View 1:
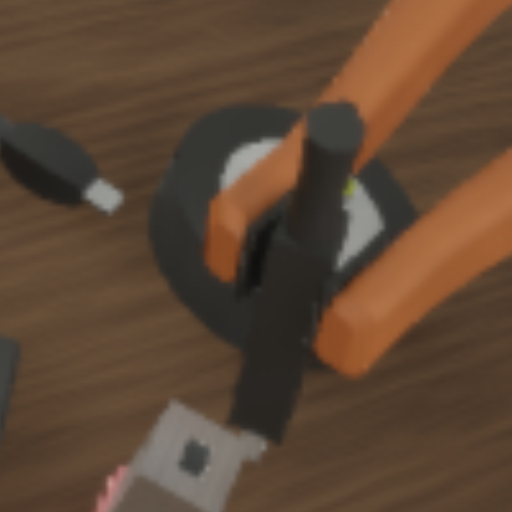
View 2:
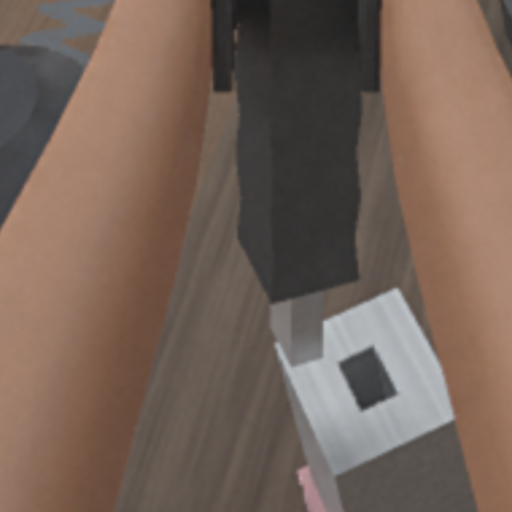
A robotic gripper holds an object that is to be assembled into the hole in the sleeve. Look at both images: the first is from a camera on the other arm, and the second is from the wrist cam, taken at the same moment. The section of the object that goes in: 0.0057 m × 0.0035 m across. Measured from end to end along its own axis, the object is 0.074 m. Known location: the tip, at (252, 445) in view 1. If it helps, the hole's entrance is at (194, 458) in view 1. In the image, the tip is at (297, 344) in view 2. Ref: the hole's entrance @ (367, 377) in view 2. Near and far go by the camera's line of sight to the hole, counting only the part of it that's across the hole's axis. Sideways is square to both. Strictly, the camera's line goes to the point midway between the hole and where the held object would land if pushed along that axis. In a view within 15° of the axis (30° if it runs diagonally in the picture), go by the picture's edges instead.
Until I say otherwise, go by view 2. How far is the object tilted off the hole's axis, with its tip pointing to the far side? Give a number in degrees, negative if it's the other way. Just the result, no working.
-9
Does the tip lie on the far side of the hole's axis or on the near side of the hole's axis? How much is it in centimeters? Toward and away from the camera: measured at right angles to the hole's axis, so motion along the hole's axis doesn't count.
Near side, 0.1 cm
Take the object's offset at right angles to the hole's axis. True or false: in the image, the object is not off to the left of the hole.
False
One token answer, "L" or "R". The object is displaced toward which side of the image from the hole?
L
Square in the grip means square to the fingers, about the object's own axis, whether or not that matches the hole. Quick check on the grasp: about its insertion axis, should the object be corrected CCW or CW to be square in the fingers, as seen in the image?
CW
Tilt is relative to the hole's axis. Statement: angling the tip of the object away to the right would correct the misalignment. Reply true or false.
true
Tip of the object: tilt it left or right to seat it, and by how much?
Right by 11°
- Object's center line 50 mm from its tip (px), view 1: (305, 249)
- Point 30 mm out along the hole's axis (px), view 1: (266, 356)
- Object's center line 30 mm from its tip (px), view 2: (297, 92)
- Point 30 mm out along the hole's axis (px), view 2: (323, 183)
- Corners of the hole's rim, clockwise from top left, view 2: (337, 361), (373, 344), (398, 393), (361, 410)
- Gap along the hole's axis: 1.0 cm
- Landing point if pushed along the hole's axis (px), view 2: (312, 404)
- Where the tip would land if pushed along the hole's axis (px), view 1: (229, 476)
